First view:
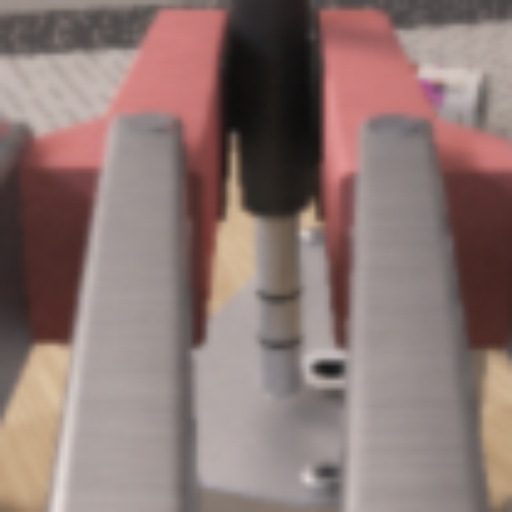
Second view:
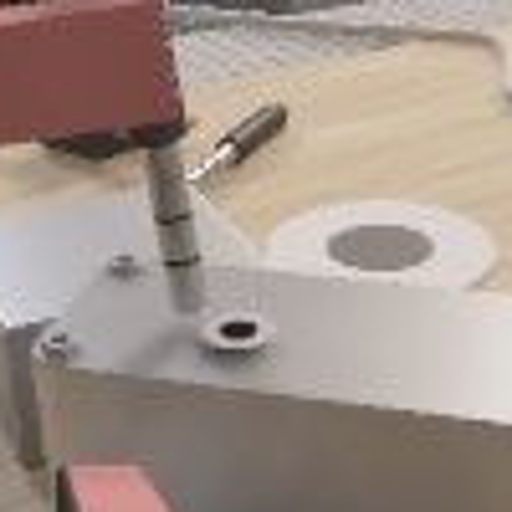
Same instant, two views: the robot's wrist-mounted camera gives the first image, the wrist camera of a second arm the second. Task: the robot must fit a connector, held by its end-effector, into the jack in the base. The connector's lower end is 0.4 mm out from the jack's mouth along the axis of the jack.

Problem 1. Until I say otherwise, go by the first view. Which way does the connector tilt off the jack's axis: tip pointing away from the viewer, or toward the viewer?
away
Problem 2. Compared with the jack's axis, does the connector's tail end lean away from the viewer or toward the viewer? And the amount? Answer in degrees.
toward, 6 degrees
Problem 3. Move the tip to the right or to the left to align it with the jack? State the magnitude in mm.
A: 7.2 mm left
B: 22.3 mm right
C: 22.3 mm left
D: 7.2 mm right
D
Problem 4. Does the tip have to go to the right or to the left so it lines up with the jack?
right
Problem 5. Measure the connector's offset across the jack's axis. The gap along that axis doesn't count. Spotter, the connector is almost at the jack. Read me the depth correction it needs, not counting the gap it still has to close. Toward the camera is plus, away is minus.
-7.5 mm
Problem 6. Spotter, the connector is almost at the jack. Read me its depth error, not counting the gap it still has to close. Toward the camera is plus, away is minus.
+7.5 mm
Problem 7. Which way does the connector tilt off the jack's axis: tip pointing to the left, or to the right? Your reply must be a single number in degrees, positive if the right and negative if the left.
2
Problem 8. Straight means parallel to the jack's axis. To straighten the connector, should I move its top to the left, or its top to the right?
Top to the right
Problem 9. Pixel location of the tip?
(282, 389)
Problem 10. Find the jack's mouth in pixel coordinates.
(332, 368)
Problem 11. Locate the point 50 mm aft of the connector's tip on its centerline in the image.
(271, 59)
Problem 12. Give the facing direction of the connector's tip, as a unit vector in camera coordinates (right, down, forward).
[0.03, 0.97, 0.26]
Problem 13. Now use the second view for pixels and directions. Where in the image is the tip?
(191, 309)
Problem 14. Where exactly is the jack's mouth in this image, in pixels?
(238, 330)
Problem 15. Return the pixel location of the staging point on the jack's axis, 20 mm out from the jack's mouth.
(232, 214)
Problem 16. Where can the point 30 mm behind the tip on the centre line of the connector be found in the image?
(157, 136)
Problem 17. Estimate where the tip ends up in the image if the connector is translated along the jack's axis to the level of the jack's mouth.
(191, 311)
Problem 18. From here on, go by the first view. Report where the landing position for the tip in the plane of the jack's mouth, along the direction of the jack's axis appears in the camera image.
(282, 391)
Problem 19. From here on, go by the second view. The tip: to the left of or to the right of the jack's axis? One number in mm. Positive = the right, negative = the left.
-7.4
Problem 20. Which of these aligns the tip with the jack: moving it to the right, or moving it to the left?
right
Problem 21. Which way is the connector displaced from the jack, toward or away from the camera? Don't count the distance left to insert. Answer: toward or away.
away
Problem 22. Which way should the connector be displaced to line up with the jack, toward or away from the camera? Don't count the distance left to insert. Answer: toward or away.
toward
